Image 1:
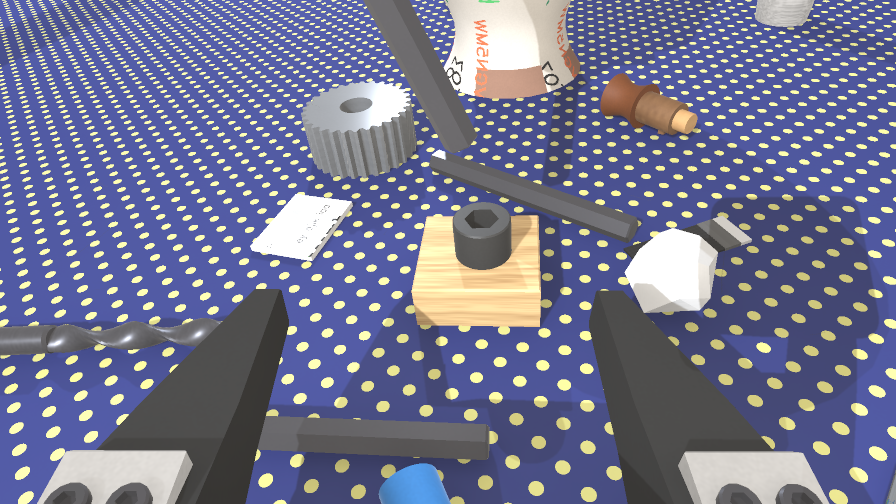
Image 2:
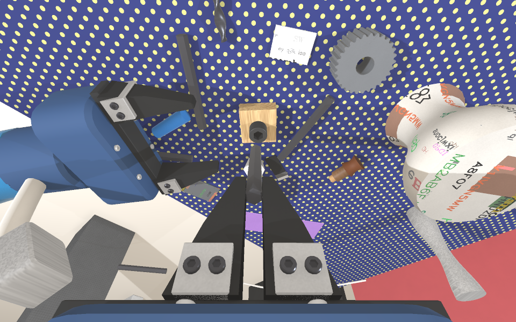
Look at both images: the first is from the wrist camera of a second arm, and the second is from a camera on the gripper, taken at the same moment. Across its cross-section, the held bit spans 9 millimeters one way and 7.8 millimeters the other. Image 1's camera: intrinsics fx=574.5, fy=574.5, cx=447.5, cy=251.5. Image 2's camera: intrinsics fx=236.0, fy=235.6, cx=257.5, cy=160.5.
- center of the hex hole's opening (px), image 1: (481,218)
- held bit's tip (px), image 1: (461,143)
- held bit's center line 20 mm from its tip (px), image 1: (424,72)
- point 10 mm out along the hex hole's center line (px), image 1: (479,189)
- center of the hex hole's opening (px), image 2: (258,135)
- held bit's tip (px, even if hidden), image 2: (255,149)
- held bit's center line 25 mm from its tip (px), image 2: (255,159)
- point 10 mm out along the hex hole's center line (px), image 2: (258,142)
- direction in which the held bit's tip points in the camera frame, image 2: [0.00, -0.32, 0.95]
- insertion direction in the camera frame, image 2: [0.00, -0.64, 0.77]
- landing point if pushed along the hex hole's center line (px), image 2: (256,132)
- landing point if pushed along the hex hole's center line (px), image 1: (468,222)
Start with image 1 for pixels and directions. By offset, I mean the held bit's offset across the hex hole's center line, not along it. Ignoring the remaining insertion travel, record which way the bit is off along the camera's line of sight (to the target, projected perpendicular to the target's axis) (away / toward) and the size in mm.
Toward, 1.3 mm
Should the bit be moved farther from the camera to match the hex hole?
Yes
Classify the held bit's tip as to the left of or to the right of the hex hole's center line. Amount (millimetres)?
3.7 mm left
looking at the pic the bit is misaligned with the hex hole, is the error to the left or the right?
to the left
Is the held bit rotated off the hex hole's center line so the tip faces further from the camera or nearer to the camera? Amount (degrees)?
3° nearer
